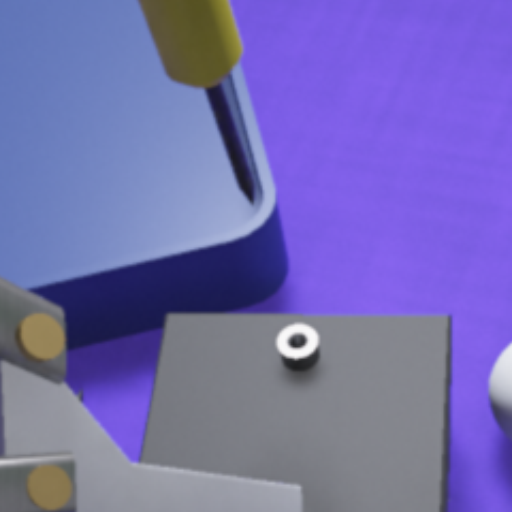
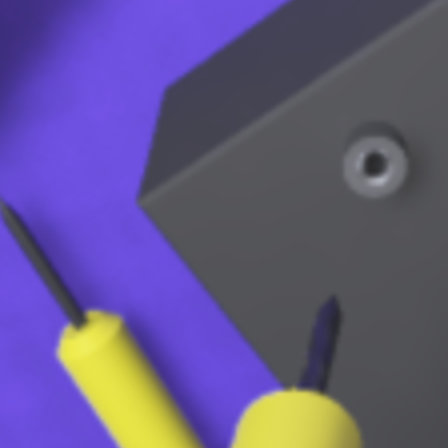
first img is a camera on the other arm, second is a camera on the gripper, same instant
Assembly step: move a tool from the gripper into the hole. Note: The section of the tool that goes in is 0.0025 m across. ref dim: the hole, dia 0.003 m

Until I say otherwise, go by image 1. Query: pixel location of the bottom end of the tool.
(253, 205)
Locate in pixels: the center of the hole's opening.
(297, 341)
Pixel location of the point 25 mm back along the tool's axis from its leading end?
(199, 47)
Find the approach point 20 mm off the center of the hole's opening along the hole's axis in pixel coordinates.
(279, 256)
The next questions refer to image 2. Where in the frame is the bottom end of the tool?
(334, 295)
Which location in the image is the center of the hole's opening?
(374, 167)
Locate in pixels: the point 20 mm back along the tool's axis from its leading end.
(304, 419)
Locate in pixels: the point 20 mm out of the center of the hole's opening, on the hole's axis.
(375, 257)
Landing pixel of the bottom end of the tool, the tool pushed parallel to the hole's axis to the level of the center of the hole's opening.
(339, 164)
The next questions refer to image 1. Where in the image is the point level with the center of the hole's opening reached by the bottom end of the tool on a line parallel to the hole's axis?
(281, 330)
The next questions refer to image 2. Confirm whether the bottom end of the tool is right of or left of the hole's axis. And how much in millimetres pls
left, 4 mm
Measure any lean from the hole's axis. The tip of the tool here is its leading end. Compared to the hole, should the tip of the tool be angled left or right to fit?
Left.
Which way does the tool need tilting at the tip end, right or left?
Left
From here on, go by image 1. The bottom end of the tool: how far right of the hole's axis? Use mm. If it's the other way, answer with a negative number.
-2
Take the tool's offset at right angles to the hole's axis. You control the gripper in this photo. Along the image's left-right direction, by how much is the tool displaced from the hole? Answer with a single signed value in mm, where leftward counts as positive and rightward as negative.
+2 mm
